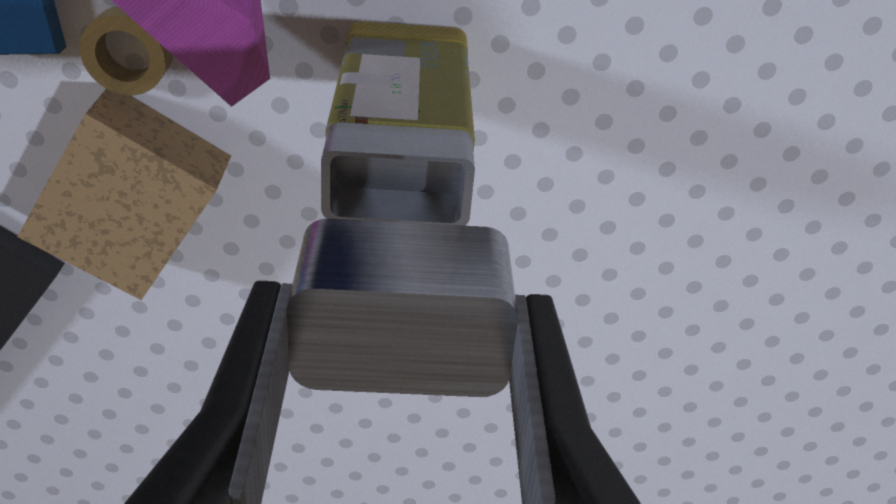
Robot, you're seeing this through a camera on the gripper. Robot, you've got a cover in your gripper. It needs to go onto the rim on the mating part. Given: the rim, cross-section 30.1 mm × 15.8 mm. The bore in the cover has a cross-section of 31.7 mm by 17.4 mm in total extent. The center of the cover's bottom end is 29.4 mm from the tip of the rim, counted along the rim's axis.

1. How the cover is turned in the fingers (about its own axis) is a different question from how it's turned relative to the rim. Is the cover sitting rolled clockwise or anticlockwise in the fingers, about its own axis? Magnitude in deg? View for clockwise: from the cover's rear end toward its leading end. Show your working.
Across its leading end, its midline runs from [304, 265] to [504, 275]
Square in the fingers, that would run from [304, 265] to [504, 275]
So it's rolled about 0°
Final answer: 0°
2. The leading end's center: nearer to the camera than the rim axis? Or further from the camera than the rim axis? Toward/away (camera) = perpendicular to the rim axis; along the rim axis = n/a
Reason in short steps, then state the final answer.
Leading end at [405, 270], rim at [397, 190]
Gap along the axis ≈ 29.4 mm
Pushed straight on, it lands at [409, 185]
Its miss has a component of 6.0 px nearer to the camera
Scale that way ≈ 4.4 px/mm
Offset = 6.0 / 4.4 = 1.4 mm
Final answer: nearer
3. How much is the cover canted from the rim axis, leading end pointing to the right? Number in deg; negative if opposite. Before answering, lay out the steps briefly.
Leading end at [405, 270]
10 mm back along its center line: [403, 306]
If it were straight, that would be at [403, 306]
The difference has a component of 0.0 px to the right
At about 6.28 px/mm, that's 0.0 / 6.28 = 0.0 mm
Its rear end leans asin(0.0 / 10) = 0° that way
Final answer: 0
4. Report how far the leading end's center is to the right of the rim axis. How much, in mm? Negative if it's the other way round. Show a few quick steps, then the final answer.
Leading end at [405, 270], rim at [397, 190]
Gap along the axis ≈ 29.4 mm
Pushed straight on, it lands at [409, 185]
Its miss has a component of 12.3 px to the right
Scale that way ≈ 5.05 px/mm
Offset = 12.3 / 5.05 = 2.4 mm
Final answer: 2.4
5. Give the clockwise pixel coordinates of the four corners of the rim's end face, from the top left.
[320, 149], [476, 159], [468, 228], [321, 219]
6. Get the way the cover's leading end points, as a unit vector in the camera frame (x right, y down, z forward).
[-0.01, -0.56, 0.83]
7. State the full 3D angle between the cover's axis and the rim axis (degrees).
0
